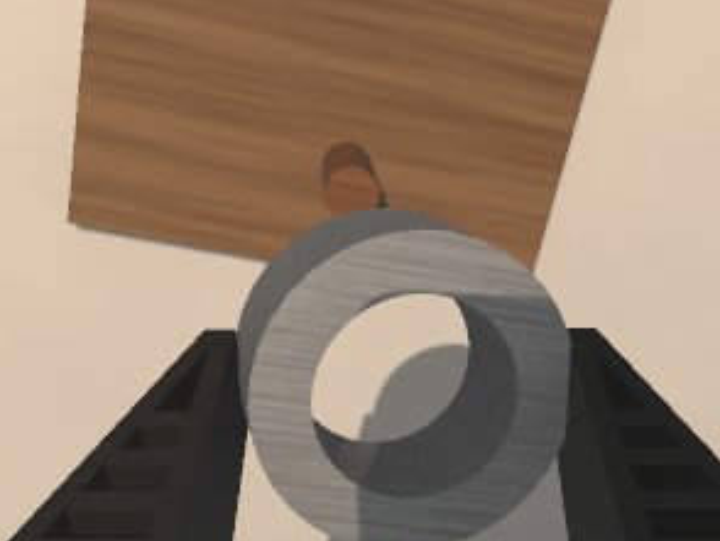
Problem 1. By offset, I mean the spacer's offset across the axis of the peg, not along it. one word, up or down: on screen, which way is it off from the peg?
up
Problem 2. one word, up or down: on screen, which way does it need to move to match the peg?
down
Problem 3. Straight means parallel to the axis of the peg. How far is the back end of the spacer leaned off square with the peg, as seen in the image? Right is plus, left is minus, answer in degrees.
8°
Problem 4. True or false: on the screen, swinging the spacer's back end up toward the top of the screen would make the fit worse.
True
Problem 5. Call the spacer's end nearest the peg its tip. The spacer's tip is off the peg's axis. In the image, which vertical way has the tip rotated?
Down
